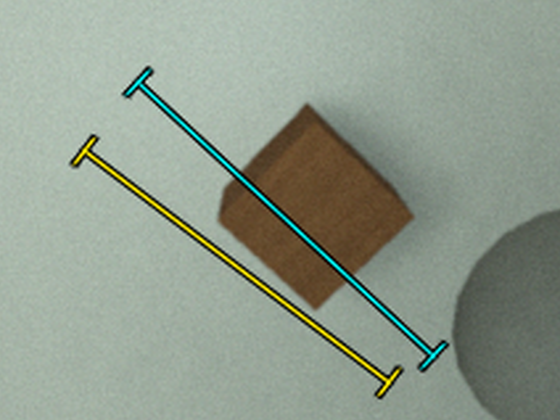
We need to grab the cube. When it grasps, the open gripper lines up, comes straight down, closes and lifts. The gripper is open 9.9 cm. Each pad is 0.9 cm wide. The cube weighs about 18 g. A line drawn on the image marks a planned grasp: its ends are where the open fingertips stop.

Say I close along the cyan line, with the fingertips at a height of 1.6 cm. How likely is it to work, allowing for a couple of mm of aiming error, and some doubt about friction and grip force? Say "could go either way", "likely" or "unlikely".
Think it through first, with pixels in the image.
Open fingertips: [138, 82] and [433, 355]
Way in: clear.
The fingers overlap it by 1.5 cm from their tips.
Width at the pads: 3.0 cm
Once gripped, the pads press on it head-on.
Weight: about 18 g
Center of mass: [311, 201], 0.7 cm horizontally from the middle of where it's gripped
The pads can hold that.
Answer: likely
